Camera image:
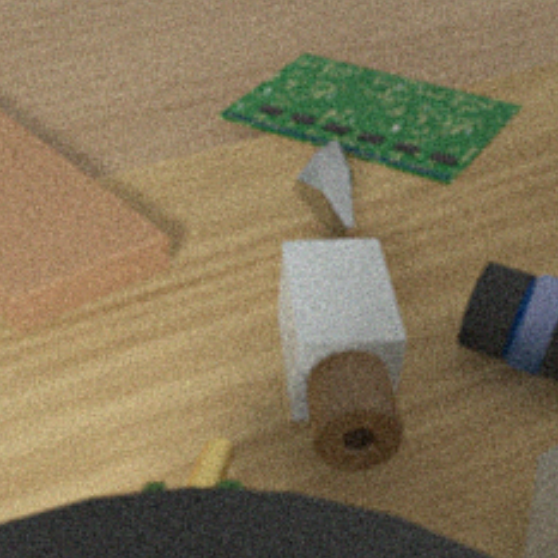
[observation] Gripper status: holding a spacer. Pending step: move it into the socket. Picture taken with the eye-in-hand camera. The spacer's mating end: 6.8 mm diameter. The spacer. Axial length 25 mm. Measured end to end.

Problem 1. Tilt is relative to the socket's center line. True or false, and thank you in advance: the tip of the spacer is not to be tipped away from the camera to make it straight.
True
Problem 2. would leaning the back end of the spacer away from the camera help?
yes
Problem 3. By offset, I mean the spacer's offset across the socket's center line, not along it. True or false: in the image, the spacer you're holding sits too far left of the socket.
True
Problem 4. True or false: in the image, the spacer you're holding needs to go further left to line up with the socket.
False
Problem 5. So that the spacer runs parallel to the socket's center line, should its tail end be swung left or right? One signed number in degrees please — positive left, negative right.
-16
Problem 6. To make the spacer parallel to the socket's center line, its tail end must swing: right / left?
Right
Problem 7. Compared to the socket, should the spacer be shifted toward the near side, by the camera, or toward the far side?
Toward the far side, 14 mm.
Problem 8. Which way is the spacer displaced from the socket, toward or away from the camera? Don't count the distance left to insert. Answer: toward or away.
toward
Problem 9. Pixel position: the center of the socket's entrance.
[359, 441]
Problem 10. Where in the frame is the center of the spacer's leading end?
[219, 450]
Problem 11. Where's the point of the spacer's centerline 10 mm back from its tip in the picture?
[207, 478]
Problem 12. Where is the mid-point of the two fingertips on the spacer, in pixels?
[193, 496]
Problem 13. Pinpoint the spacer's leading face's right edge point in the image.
[234, 450]
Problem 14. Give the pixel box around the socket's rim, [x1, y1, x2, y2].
[343, 430, 375, 452]
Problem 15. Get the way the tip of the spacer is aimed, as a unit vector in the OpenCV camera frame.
[0.30, -0.58, 0.76]
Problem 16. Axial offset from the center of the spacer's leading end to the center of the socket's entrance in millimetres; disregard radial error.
10 mm
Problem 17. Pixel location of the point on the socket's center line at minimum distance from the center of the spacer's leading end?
[366, 475]
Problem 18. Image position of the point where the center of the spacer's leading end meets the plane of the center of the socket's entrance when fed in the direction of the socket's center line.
[217, 416]
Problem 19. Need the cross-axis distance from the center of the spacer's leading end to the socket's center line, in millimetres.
34
